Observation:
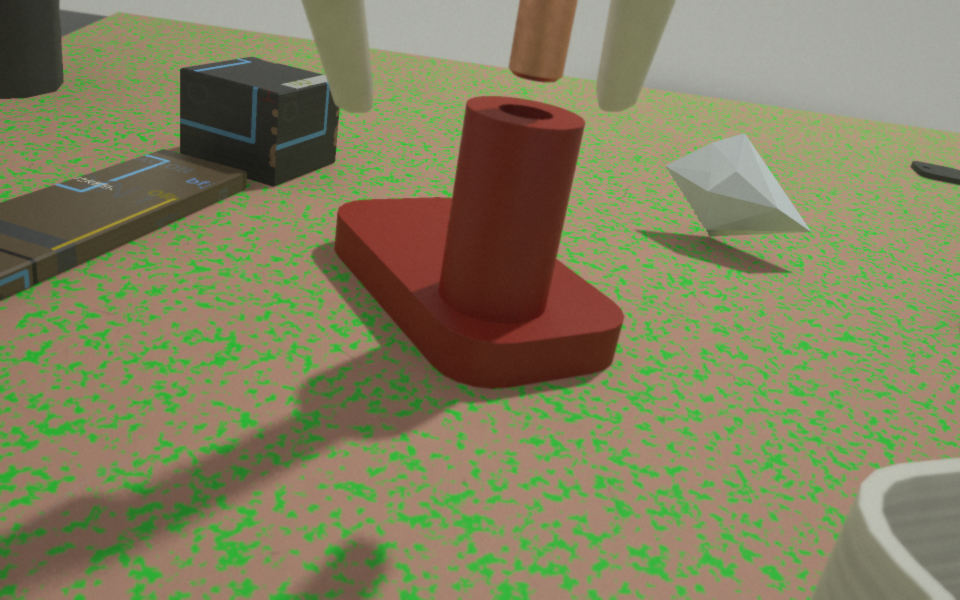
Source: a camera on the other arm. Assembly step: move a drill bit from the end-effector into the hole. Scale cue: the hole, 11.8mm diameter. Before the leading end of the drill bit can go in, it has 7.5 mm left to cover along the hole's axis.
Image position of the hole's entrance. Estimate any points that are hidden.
(525, 111)
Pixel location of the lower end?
(534, 77)
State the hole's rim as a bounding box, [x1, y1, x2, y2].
[498, 104, 553, 119]
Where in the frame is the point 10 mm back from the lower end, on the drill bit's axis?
(543, 26)
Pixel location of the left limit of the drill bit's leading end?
(512, 73)
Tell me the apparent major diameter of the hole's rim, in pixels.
56 px
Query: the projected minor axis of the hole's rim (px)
12 px
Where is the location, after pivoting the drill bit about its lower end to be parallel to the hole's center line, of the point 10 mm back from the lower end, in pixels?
(543, 26)
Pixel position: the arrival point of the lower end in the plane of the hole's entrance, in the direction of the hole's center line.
(528, 113)
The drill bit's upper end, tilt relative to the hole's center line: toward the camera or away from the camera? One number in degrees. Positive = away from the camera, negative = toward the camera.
0.0
